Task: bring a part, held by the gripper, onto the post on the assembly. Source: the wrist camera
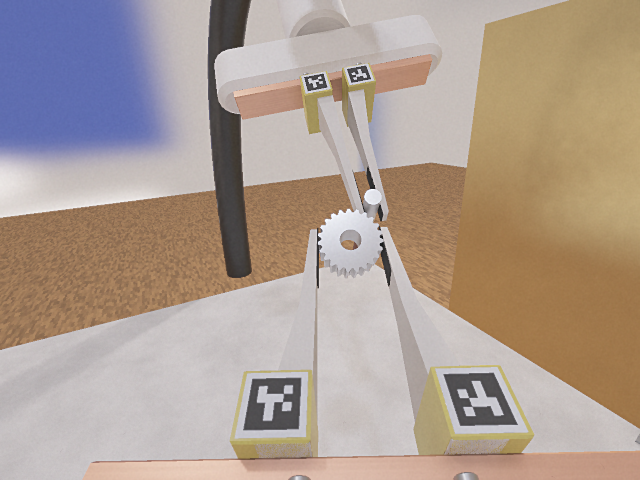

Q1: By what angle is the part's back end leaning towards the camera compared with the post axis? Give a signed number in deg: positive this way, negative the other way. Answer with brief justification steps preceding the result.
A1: If it were straight, the part would be seen about 17° from end-on
It's seen about 16° from end-on
Its back end leans 17 - 16 = 1° closer to the camera, so its leading end points farther from the camera
=> 1
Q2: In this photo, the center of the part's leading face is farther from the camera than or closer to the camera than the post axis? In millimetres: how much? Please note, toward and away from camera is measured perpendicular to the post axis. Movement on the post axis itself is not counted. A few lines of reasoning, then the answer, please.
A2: Leading end at (348, 249), post at (373, 196)
Gap along the axis ≈ 1.0 mm
Pushed straight on, it lands at (348, 249)
Its miss has a component of 57.2 px closer to the camera
Scale that way ≈ 1.89 px/mm
Offset = 57.2 / 1.89 = 30.3 mm
=> closer, 30.3 mm
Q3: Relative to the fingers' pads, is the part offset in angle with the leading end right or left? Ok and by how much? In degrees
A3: left, 1°
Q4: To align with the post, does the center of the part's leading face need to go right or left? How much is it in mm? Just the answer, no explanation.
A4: right, 6.1 mm
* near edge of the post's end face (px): (371, 204)
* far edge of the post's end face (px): (374, 189)
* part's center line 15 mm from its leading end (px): (350, 240)
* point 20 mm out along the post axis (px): (378, 177)
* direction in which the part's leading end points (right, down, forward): [0.02, 0.27, 0.96]
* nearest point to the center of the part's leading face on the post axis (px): (373, 195)
